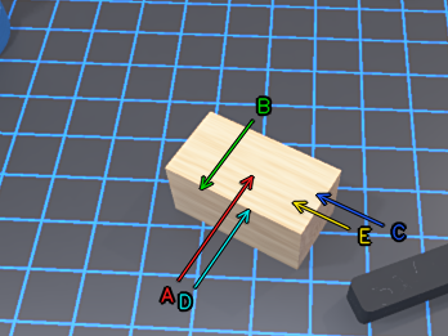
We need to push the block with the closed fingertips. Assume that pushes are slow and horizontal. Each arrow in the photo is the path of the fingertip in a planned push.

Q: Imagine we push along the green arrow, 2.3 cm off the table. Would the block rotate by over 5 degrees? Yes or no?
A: Yes
